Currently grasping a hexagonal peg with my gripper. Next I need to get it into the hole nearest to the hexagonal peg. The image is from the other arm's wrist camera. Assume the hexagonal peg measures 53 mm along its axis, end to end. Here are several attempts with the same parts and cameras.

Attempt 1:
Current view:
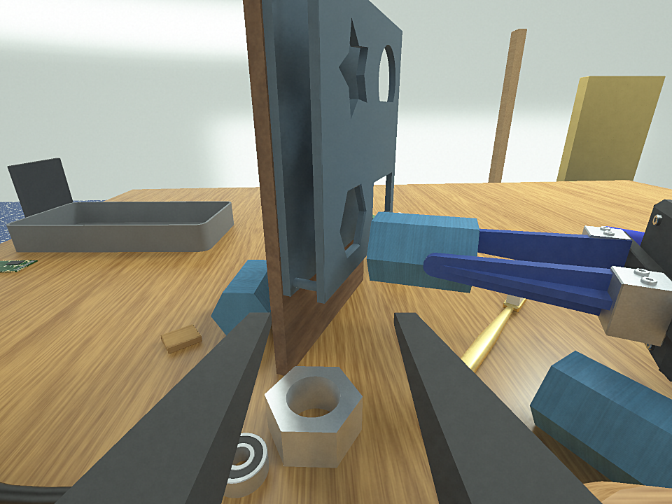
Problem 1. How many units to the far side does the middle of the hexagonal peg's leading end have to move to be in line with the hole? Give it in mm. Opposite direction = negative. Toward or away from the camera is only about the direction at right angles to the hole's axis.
-9.0
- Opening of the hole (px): (354, 220)
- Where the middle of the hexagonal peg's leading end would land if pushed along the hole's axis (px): (356, 243)
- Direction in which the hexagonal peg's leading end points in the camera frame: [-0.95, -0.10, 0.28]
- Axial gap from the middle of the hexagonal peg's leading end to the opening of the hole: 10.6 mm

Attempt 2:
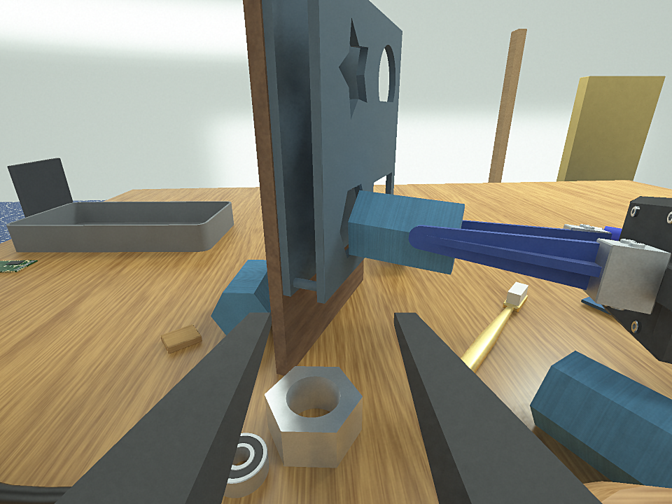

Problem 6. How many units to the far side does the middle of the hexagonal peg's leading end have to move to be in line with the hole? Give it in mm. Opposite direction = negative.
-3.6
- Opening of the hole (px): (354, 220)
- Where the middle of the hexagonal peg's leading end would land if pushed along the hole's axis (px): (356, 222)
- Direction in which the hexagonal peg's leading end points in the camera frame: [-0.92, -0.18, 0.34]
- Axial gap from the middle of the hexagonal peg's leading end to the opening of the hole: 2.1 mm

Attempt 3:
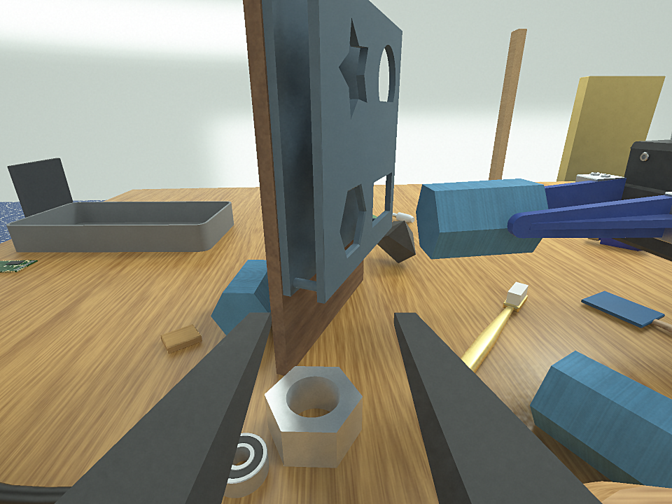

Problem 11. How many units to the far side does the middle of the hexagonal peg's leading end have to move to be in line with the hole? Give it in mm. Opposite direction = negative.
-1.6
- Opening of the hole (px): (354, 220)
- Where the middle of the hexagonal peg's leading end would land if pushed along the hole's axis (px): (356, 213)
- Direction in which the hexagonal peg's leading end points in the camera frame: [-1.00, 0.07, -0.04]
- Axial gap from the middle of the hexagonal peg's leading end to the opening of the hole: 38.7 mm

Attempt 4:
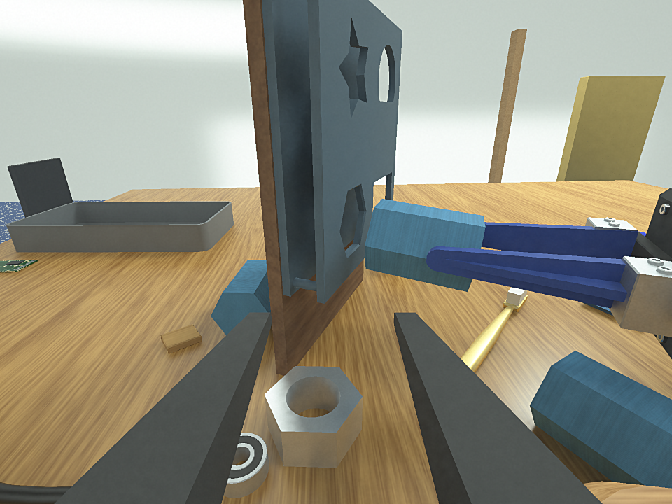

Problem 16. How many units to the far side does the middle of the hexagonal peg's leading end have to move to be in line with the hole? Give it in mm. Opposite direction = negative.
-1.8
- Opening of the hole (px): (354, 220)
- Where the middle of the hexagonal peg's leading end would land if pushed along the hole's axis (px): (354, 231)
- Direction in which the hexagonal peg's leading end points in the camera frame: [-0.94, -0.21, 0.27]
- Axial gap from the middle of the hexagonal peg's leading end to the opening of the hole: 11.6 mm

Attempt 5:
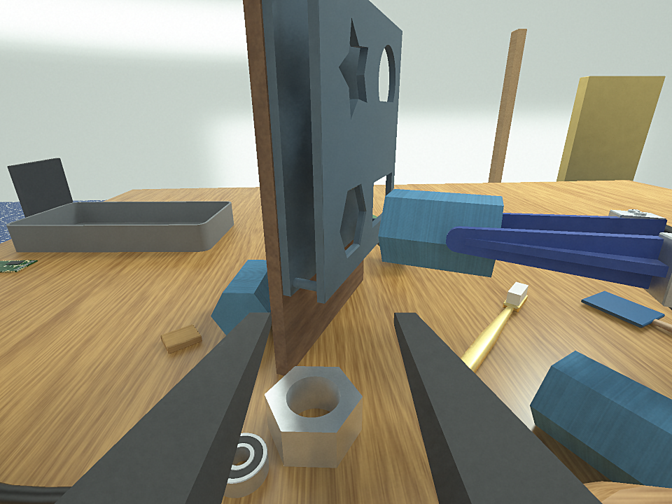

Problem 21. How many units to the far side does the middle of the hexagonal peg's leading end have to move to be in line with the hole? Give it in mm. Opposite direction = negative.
+0.1
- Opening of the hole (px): (354, 220)
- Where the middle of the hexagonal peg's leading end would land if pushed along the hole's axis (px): (354, 221)
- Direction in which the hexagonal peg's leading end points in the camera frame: [-0.93, -0.13, 0.35]
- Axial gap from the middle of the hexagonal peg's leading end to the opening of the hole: 19.4 mm

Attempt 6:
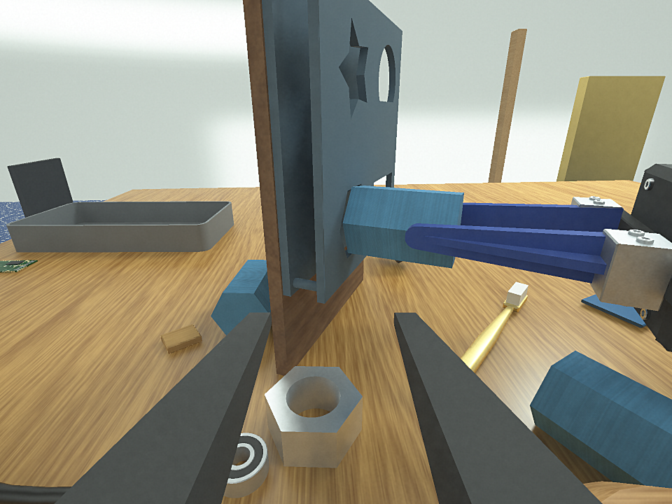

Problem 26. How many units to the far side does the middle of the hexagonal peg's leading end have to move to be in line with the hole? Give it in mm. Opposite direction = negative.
+2.3
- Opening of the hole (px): (354, 220)
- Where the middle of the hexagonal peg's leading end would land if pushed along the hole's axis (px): (353, 218)
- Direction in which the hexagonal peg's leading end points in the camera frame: [-0.92, -0.14, 0.36]
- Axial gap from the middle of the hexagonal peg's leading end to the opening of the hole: 1.7 mm

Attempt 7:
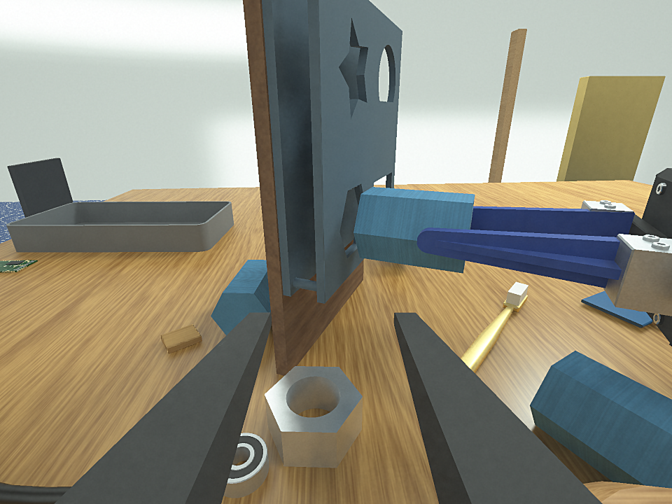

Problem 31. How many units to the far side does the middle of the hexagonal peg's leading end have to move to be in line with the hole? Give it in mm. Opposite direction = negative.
0.0
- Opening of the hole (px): (354, 220)
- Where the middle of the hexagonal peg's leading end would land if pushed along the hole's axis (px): (354, 220)
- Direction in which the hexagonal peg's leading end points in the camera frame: [-0.92, -0.14, 0.36]
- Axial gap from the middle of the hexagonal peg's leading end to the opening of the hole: 6.9 mm

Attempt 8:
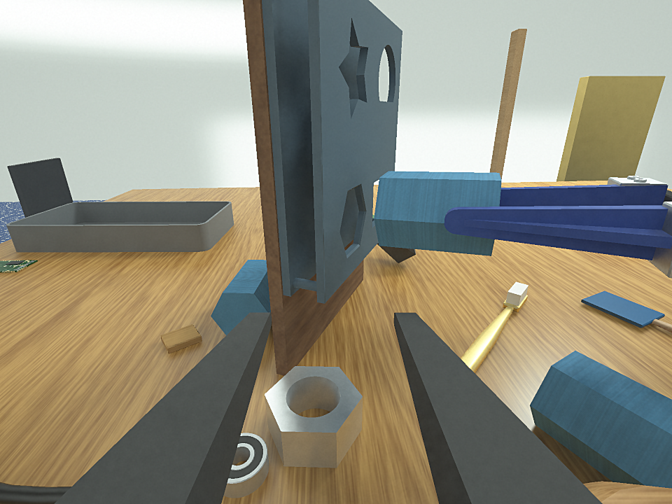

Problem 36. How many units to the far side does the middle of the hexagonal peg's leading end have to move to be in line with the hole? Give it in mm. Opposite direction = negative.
+4.8
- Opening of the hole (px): (354, 220)
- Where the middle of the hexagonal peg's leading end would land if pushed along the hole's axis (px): (353, 205)
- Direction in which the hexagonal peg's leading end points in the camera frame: [-0.93, -0.10, 0.34]
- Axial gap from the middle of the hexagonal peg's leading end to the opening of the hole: 17.1 mm
